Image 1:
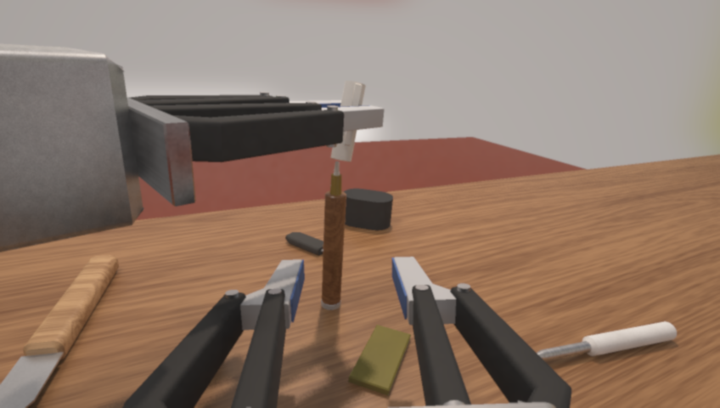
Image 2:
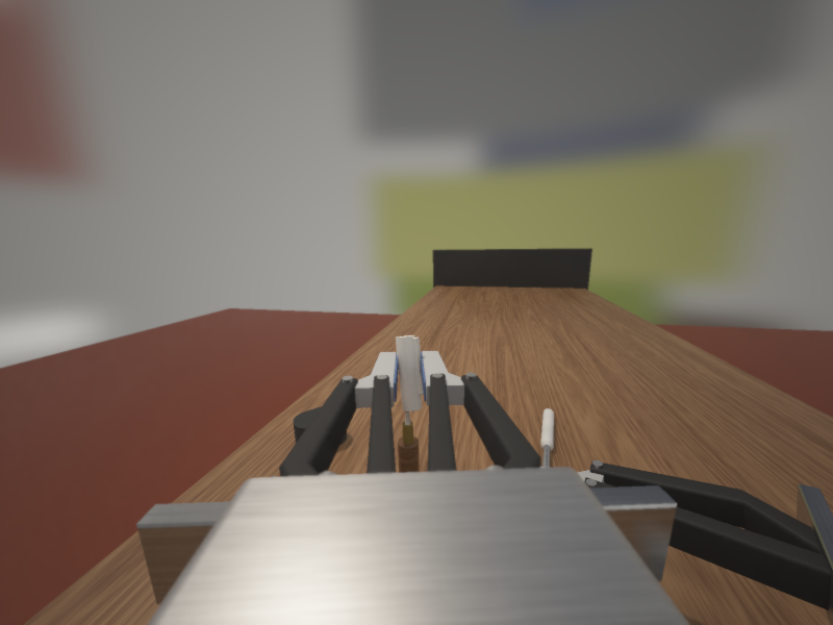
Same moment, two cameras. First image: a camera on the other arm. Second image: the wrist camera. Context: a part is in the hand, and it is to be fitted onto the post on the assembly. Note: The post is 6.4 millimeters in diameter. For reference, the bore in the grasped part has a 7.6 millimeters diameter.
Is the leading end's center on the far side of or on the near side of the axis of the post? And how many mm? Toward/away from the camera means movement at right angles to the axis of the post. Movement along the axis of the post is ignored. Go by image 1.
near side, 2 mm
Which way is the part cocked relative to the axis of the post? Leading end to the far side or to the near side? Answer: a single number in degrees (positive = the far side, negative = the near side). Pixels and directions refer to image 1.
-13
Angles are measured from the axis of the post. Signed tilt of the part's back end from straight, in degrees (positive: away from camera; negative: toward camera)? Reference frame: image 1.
+13°
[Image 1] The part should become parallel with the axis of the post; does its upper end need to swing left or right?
left
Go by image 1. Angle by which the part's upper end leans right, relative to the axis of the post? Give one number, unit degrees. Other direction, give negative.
8
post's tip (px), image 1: (337, 161)
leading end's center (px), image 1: (340, 160)
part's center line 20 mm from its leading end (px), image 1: (348, 122)
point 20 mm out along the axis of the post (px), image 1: (338, 124)
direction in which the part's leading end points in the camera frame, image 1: [-0.19, 0.97, 0.13]
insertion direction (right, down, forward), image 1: [-0.06, 0.93, 0.36]
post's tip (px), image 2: (407, 411)
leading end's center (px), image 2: (412, 408)
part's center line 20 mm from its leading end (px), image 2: (408, 372)
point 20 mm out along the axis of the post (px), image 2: (406, 377)
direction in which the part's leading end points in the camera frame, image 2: [0.10, 0.99, -0.04]
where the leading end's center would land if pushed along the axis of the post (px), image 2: (412, 411)
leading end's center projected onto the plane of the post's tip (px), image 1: (340, 162)
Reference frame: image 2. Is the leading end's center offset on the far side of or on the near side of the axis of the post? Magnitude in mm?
0 mm
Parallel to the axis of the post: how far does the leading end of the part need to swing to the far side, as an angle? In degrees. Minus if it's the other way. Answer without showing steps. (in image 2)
15
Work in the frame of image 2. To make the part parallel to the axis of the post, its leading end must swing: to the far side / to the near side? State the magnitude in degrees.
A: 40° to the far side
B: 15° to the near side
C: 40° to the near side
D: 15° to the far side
D
